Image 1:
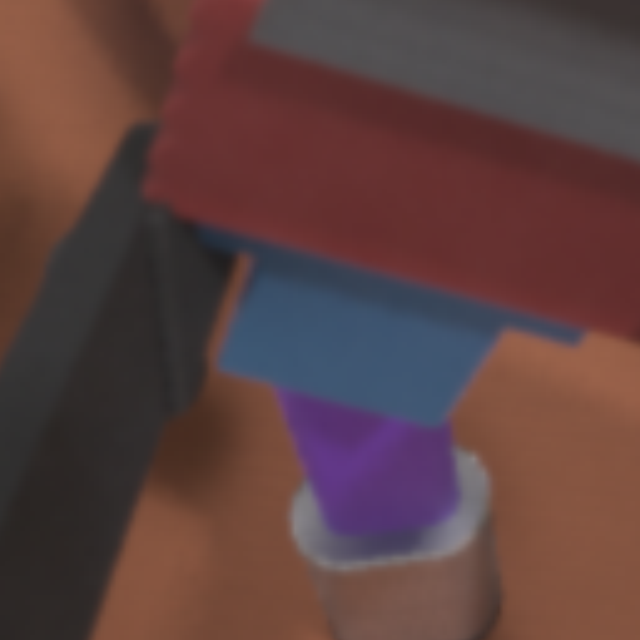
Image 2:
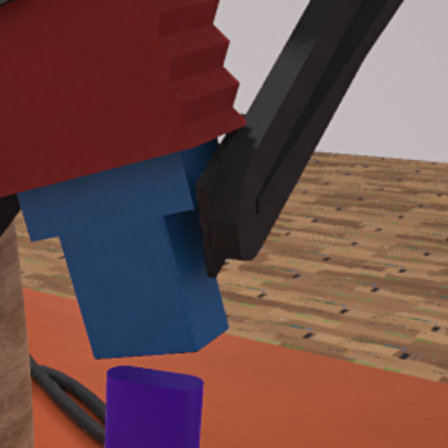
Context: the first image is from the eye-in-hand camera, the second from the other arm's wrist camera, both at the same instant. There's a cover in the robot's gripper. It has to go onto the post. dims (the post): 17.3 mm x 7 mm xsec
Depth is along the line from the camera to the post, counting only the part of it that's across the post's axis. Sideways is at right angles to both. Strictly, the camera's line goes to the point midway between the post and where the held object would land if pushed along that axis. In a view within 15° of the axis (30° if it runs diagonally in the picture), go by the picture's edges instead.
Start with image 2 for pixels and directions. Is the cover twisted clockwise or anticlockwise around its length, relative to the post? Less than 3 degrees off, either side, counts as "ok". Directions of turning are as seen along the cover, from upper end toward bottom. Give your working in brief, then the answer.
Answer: Across its bottom, its midline runs from (110, 348) to (215, 340)
Matched to the post, that would run from (103, 354) to (221, 334)
So it's rolled about 15° clockwise
=> Clockwise

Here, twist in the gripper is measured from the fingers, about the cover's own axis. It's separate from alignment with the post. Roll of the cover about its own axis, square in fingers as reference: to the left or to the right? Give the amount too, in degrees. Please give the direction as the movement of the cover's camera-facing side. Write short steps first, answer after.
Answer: Across its bottom, its midline runs from (110, 348) to (215, 340)
Square in the fingers, that would run from (106, 351) to (218, 337)
So it's rolled about 8° to the left
=> 8 degrees left

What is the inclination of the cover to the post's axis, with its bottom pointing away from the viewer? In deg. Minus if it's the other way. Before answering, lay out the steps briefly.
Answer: If it were straight, the cover would be seen about 69° from end-on
It's seen about 75° from end-on
Its upper end leans 75 - 69 = 6° away from the viewer, so its bottom points toward the viewer
=> -6

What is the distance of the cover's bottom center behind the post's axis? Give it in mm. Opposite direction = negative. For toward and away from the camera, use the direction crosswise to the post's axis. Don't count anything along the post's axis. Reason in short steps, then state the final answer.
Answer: Image 2: bottom at (160, 344), post at (154, 377)
Image 1: bottom at (344, 342), post at (347, 329)
Let g be the gap along the axis, d the offset away from image 2's camera, and s the offset to the right in image 2
s ≈ 0.7 mm
In image 2 it looks 5.9 mm out along the axis: 0.92 g + 0.39 d = 5.9
In image 1 it looks -1.1 mm out along the axis: 0.41 g - 0.91 d - 0.04 s = -1.1
Solving: g = 5.0 mm, d = 3.4 mm
=> +3.4

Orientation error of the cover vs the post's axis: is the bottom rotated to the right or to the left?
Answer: Right

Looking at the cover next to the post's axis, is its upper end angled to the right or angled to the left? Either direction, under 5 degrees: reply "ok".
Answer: Left

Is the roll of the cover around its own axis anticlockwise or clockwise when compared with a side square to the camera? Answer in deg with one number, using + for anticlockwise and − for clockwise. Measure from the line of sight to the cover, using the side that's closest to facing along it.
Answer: -36

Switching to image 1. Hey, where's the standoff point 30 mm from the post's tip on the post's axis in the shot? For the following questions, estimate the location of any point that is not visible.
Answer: (311, 187)

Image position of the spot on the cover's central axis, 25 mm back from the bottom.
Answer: (406, 223)

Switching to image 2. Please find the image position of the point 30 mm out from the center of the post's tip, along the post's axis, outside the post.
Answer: (162, 209)

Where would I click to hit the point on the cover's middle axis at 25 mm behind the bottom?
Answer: (123, 208)

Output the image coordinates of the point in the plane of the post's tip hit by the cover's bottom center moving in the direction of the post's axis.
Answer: (159, 370)

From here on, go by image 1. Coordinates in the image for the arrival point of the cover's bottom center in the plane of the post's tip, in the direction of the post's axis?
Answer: (349, 362)
